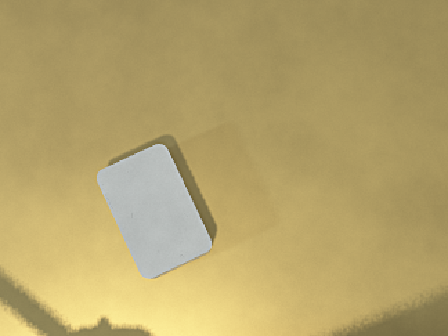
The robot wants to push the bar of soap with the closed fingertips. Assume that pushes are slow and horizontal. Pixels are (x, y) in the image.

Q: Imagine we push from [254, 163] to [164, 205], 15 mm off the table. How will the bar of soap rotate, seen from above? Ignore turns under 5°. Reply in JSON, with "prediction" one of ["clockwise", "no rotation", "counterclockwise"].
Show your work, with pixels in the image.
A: In the image, it goes mostly left.
The center of mass is at [155, 212].
The push's line passes through the center of mass.
Pushing left, through the center of mass, slides it with almost no turn.
Answer: {"prediction": "no rotation"}
